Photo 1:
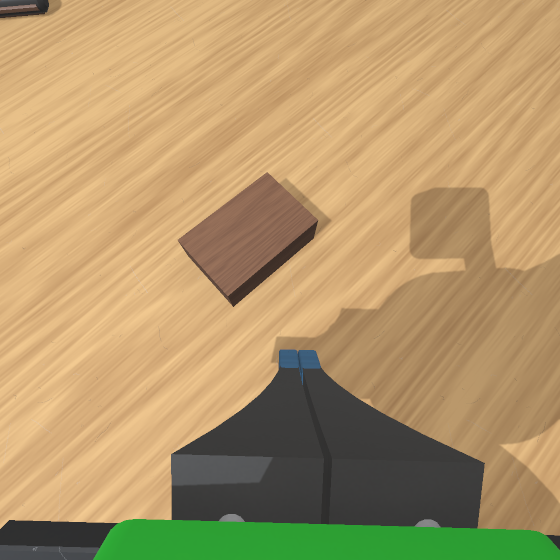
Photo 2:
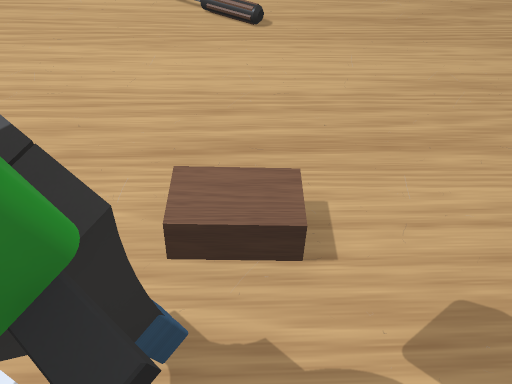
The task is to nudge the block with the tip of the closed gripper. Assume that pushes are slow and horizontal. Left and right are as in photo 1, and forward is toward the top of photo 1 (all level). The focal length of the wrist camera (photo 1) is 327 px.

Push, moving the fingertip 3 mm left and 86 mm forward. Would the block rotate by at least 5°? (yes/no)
yes

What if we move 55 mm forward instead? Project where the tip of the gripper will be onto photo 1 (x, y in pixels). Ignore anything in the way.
(295, 258)
